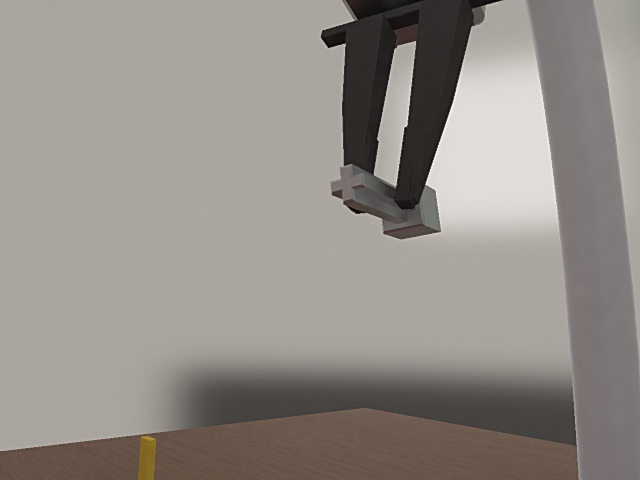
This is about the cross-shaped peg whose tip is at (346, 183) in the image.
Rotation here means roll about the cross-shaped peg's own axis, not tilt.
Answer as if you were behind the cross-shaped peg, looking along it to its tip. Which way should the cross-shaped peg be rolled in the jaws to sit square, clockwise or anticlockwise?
Anticlockwise

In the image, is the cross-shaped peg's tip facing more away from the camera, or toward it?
Toward
